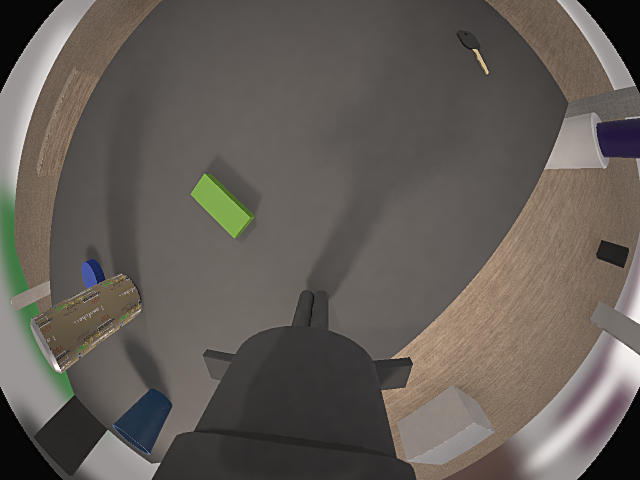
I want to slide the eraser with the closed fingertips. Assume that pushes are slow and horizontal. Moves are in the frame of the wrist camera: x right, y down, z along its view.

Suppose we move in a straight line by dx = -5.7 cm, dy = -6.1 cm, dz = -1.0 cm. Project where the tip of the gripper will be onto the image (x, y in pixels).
[237, 222]

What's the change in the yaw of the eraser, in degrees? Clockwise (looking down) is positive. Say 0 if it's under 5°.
0
